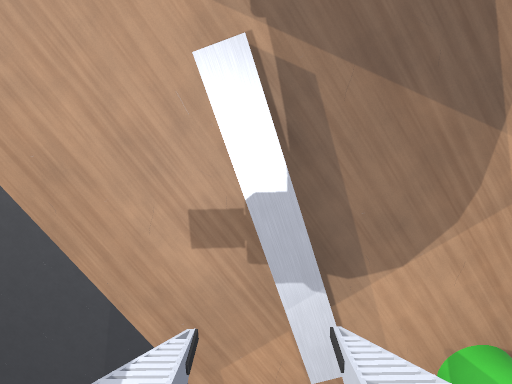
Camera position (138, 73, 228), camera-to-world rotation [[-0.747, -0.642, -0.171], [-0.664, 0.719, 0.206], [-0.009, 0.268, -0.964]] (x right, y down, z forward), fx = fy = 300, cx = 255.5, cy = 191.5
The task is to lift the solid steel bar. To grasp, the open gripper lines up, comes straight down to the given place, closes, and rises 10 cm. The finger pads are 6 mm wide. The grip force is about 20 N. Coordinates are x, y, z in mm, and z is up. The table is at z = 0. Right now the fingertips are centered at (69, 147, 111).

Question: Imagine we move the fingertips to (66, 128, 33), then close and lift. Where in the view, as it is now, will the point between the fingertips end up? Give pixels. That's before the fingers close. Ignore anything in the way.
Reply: (283, 239)

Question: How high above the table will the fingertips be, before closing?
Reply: 33 mm

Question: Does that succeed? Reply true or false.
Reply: false

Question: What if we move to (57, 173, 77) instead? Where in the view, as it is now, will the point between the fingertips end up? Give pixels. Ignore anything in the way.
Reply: (249, 330)

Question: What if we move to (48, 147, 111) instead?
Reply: (297, 357)

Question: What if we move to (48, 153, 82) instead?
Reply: (282, 323)

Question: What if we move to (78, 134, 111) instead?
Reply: (268, 305)
